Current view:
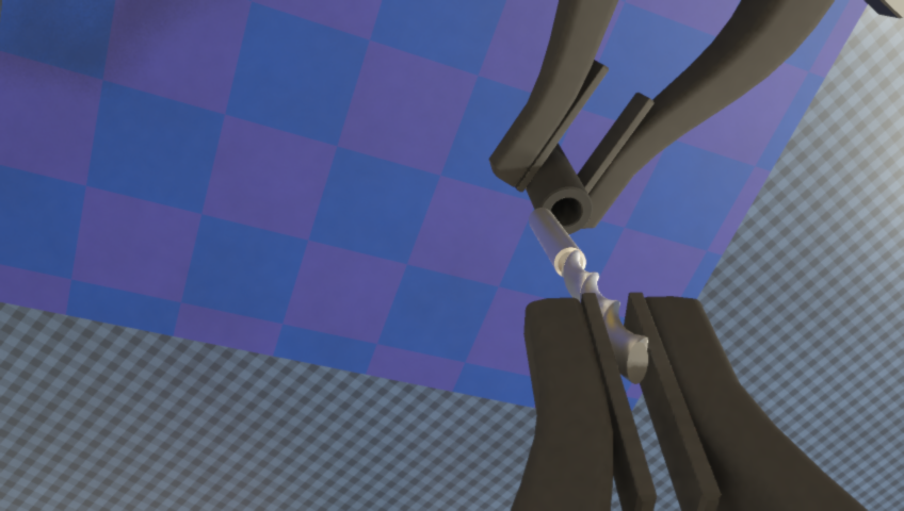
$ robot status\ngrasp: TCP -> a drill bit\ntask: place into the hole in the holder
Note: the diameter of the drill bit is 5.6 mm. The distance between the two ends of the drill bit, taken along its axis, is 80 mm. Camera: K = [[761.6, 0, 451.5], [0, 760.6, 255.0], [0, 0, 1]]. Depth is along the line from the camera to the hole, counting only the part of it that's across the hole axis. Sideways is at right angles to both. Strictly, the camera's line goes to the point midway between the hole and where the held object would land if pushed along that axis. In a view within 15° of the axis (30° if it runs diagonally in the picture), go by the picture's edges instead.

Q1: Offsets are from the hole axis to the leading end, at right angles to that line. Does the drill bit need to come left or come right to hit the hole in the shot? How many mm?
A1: Right, 6 mm
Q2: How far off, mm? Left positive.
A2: 6 mm
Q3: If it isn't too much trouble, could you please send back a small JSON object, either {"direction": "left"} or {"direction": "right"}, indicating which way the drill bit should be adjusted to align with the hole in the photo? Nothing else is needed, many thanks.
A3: {"direction": "right"}
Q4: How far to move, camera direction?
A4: 4 mm away from the camera.
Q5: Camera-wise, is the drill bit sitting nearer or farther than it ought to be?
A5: nearer
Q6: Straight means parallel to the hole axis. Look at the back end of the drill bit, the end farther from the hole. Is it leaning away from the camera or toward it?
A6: Toward it
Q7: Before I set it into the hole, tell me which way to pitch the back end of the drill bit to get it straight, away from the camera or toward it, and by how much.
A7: Away from the camera by 17°
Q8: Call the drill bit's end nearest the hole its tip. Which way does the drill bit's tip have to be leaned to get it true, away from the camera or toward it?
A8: Toward
